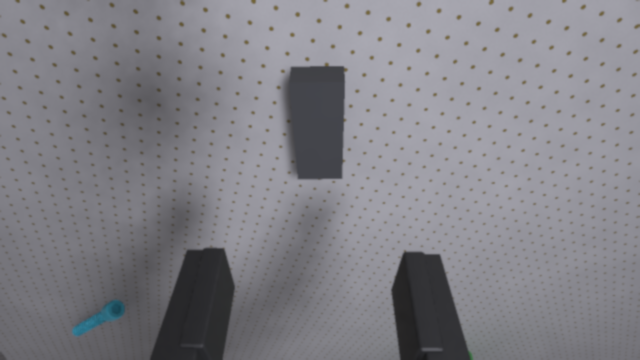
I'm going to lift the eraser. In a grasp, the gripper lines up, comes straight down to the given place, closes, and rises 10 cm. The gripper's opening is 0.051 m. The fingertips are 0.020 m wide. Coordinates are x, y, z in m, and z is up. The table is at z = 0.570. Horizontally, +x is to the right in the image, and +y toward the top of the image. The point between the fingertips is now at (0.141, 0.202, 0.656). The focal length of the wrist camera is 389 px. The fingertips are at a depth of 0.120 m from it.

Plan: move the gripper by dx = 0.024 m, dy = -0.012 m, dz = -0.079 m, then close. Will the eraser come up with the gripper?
No

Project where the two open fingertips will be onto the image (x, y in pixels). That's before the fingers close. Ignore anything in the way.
(313, 133) and (421, 136)

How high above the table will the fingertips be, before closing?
0.007 m

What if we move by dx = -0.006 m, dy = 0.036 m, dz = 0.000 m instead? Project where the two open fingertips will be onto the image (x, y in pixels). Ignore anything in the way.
(183, 191) and (394, 195)

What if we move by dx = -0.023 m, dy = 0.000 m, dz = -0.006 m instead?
(161, 251) and (321, 254)
